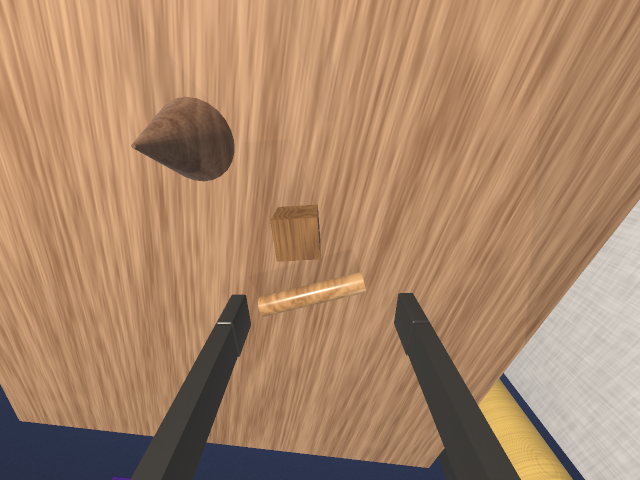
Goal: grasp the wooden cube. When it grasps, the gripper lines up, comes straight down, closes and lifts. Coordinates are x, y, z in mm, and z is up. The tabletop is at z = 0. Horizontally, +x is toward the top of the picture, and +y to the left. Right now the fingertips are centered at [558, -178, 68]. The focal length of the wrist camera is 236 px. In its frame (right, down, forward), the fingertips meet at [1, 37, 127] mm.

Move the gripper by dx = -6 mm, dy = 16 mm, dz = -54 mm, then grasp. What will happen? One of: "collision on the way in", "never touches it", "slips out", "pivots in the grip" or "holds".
never touches it

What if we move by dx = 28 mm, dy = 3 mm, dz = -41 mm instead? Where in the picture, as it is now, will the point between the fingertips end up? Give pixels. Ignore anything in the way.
[317, 232]

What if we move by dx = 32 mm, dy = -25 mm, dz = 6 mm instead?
[377, 263]
